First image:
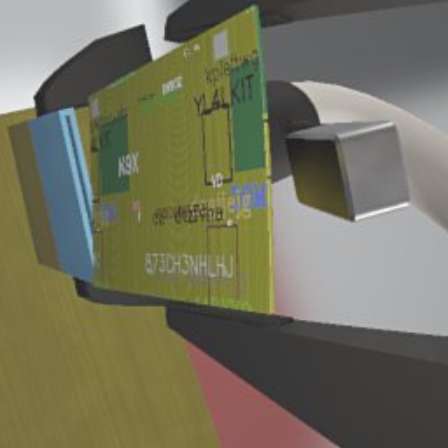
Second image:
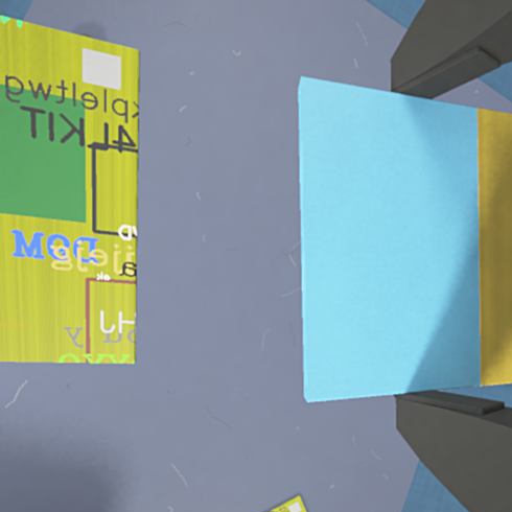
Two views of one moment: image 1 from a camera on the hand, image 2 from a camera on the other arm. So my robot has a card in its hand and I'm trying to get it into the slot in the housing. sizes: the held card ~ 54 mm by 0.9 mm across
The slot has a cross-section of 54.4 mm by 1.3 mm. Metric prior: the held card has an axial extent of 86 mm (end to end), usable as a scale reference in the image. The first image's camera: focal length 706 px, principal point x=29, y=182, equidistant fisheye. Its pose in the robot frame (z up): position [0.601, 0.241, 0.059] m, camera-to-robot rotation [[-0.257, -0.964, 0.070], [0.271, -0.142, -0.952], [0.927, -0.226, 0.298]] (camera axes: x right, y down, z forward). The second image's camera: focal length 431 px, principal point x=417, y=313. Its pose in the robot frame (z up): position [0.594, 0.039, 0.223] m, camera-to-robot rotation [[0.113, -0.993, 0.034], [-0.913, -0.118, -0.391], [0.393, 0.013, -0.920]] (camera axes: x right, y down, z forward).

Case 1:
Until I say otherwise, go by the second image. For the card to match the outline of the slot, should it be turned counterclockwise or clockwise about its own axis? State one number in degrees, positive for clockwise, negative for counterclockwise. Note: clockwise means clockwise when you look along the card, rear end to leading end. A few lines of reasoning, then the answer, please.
Across its leading end, its midline runs from x=135, y=355 to x=139, y=59
Matched to the slot, that would run from x=127, y=362 to x=146, y=73
So it's rolled about 13° clockwise
=> -13

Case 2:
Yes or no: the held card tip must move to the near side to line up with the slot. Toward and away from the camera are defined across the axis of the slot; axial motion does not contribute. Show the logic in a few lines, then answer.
The second image: leading end at x=137, y=217, slot at x=302, y=242
The first image: leading end at x=92, y=190, slot at x=85, y=197
Let g be the gap along the axis, d the offset away from the second image's camera, and s the offset downward in the second image
s ≈ -2.9 mm
In the second image it looks 28.2 mm out along the axis: 0.99 g + 0.12 d = 28.2
In the first image it looks 2.0 mm out along the axis: 0.36 g - 0.93 d + 0.12 s = 2.0
Solving: g = 27.5 mm, d = 8.1 mm
=> Yes

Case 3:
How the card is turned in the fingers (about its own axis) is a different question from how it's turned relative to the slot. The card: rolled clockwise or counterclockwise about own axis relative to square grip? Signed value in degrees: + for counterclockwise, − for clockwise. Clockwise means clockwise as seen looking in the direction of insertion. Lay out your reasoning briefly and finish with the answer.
Across its leading end, its midline runs from x=135, y=355 to x=139, y=59
Square in the fingers, that would run from x=135, y=355 to x=139, y=59
So it's rolled about 0°
=> 0
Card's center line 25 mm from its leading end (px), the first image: x=128, y=184
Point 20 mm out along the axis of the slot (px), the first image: x=109, y=198
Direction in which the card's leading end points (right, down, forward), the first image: [-0.27, 0.08, 0.96]
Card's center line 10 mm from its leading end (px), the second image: x=67, y=209
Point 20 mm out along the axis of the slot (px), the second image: x=179, y=237
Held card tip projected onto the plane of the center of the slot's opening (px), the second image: x=298, y=226
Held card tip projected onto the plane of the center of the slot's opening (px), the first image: x=61, y=190

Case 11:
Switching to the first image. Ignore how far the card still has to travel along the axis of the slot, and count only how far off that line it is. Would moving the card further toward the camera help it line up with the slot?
No
